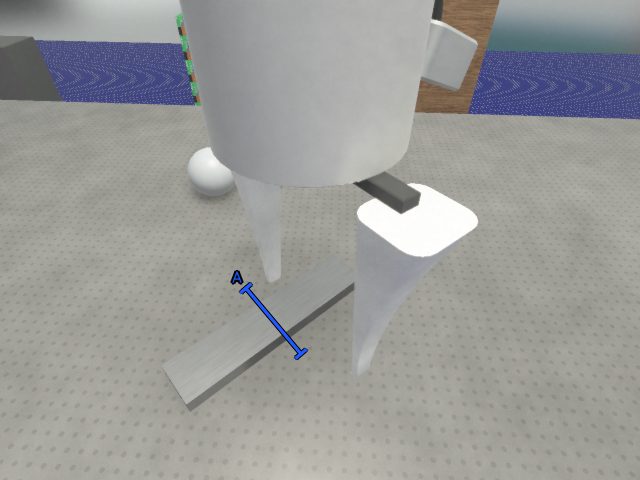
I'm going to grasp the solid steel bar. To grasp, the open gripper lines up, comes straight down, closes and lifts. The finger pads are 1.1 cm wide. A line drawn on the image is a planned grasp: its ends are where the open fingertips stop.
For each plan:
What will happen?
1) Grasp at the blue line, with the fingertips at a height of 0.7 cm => It's held firmly, and lifts cleanly.
